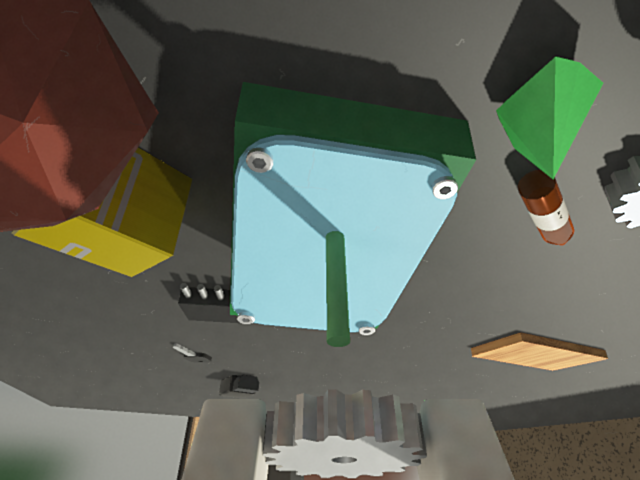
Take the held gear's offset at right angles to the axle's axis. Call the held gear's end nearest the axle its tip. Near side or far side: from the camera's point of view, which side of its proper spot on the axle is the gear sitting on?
Far side

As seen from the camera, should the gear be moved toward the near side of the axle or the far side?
near
